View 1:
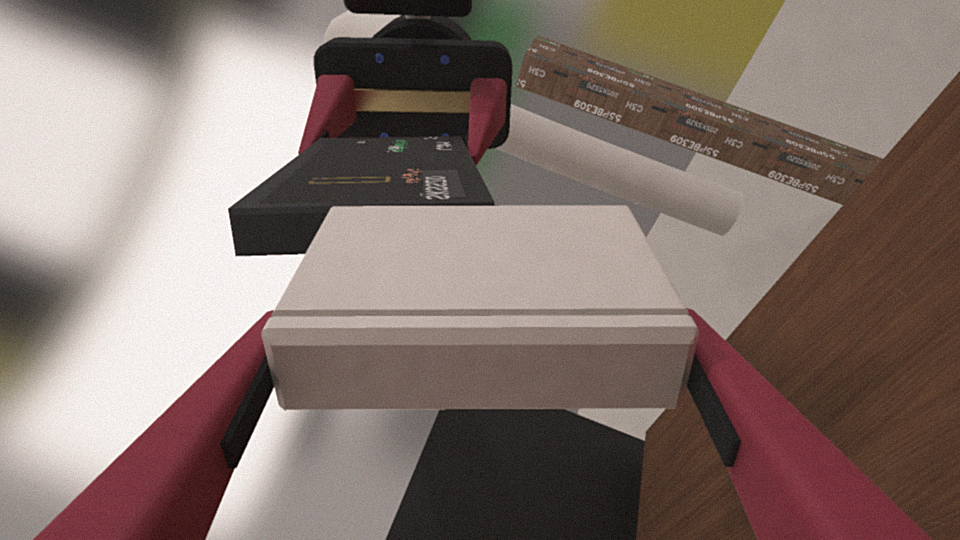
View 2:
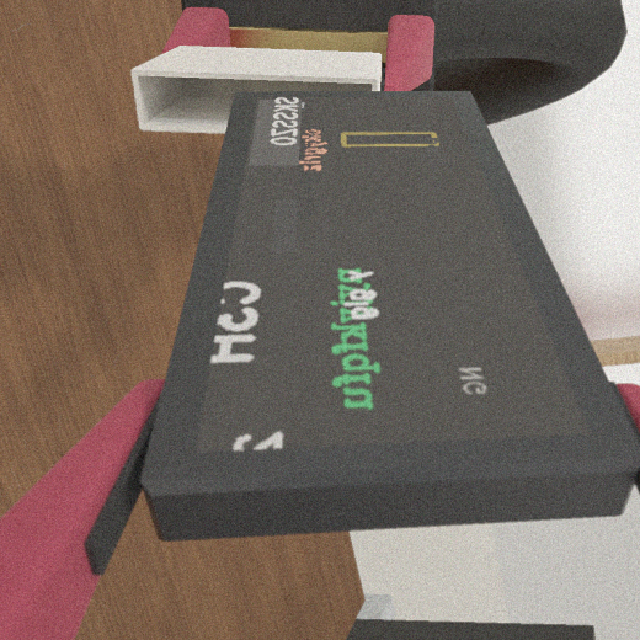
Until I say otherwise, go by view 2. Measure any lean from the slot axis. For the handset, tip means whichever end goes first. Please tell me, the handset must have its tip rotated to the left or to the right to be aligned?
To the right.
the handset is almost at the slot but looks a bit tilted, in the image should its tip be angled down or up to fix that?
its tip should be angled down.
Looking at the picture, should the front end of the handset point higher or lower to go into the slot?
lower
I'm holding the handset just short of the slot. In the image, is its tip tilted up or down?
Up
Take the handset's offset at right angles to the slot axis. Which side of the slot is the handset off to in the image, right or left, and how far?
Right, 25.1 mm
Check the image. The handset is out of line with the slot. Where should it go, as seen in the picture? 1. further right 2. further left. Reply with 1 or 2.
2
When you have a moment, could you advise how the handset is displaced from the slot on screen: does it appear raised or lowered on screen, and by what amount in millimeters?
Lowered, 0.8 mm
